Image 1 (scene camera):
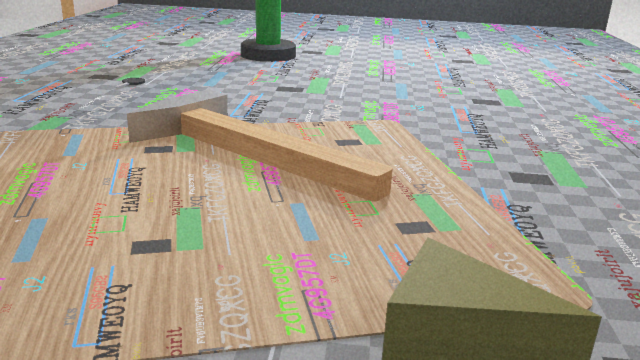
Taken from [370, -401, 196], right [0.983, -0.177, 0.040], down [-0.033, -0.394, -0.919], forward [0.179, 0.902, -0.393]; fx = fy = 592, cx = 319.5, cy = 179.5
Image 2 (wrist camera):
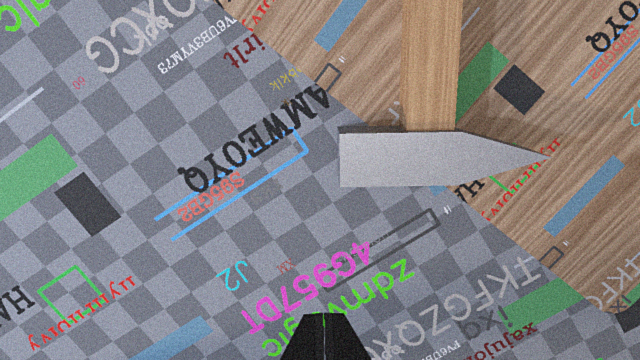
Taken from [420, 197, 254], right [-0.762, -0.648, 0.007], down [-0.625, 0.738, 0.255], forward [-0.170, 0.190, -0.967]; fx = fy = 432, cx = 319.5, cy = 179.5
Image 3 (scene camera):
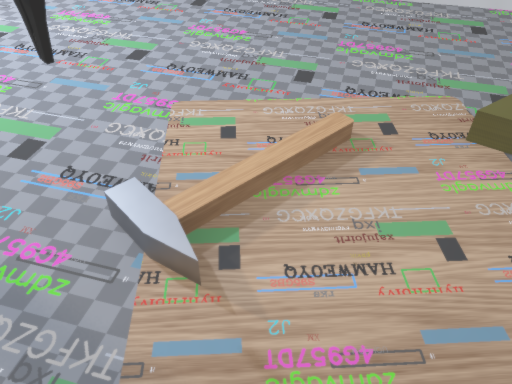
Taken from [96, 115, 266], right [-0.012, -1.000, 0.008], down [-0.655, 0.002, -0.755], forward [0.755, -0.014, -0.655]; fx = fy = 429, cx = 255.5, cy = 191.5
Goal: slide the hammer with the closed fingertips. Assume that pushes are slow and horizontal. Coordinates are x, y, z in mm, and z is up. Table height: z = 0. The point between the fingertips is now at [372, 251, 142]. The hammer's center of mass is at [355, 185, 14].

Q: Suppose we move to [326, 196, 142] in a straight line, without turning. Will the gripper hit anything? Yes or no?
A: No
